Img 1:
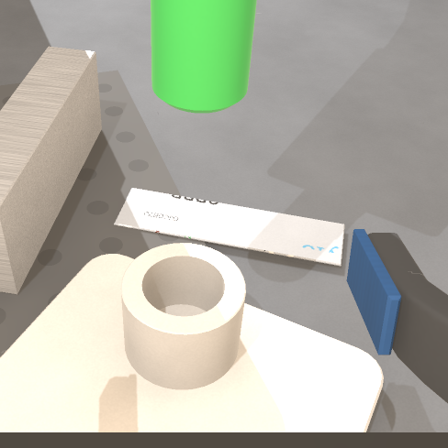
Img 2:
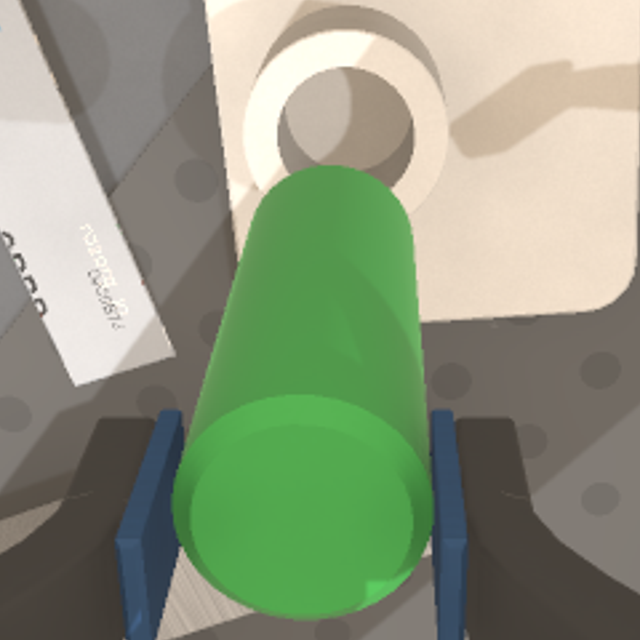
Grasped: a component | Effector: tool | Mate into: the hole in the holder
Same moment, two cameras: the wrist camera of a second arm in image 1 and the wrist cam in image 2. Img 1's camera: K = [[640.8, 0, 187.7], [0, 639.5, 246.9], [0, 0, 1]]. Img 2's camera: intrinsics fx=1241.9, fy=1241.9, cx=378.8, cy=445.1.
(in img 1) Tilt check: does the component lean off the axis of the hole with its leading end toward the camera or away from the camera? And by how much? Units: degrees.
0°
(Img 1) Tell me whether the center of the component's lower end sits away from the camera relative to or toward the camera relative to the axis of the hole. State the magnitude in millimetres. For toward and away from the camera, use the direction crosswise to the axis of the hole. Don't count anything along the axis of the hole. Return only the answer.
1 mm toward
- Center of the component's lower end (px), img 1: (199, 91)
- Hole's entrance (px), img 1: (183, 284)
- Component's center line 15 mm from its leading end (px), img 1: (202, 32)
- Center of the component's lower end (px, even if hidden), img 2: (331, 242)
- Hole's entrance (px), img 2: (345, 137)
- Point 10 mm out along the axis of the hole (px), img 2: (344, 151)
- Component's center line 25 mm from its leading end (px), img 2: (324, 307)
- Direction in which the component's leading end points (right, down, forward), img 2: [0.00, -0.47, 0.88]
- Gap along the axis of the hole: 70 mm
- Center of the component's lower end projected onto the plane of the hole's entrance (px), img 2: (343, 124)
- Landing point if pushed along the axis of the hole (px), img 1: (190, 287)
